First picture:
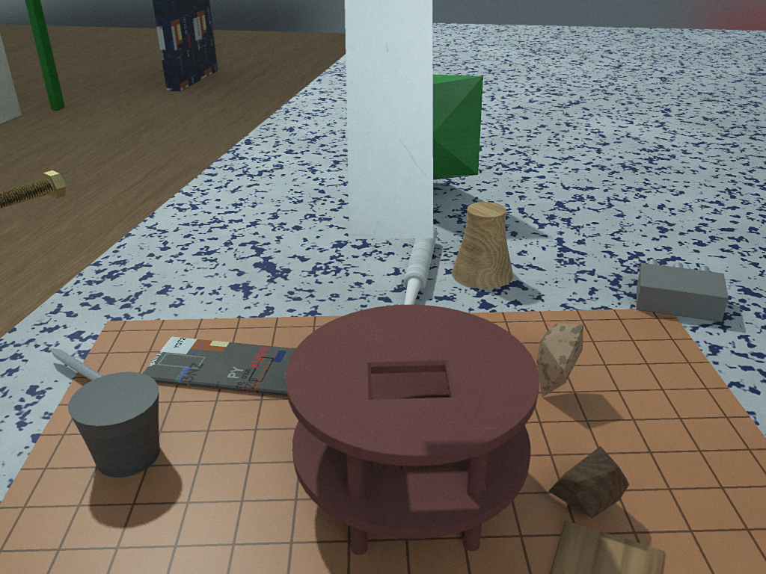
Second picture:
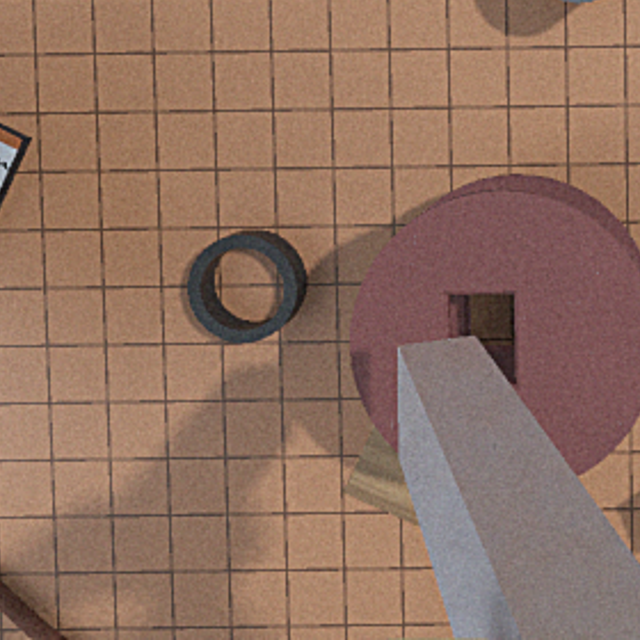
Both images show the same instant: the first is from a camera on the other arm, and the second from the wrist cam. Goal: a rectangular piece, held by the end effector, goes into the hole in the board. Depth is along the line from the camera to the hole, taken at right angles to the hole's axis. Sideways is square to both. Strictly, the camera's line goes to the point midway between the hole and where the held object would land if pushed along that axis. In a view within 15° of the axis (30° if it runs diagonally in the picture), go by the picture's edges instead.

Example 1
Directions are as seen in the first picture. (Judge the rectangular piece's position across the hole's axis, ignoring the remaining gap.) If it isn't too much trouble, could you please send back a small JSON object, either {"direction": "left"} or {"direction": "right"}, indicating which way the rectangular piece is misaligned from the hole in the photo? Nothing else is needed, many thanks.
{"direction": "left"}
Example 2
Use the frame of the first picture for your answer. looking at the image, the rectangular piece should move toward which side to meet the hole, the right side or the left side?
the right side
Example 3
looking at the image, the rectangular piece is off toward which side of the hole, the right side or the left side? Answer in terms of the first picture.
the left side
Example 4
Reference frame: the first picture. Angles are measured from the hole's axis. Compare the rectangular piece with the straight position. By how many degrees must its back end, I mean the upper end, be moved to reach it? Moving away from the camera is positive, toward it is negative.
-22°
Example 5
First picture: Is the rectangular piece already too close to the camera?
Yes
